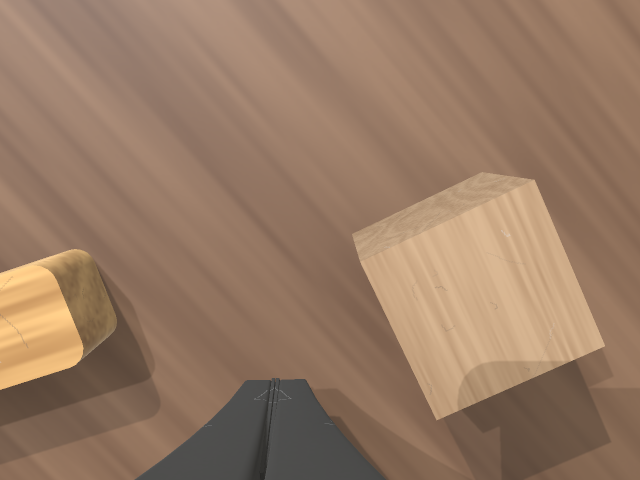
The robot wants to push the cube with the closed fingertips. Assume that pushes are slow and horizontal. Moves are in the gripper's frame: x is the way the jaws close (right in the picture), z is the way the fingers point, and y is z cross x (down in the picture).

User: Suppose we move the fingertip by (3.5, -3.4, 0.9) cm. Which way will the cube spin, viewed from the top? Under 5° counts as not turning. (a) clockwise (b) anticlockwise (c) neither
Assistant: a
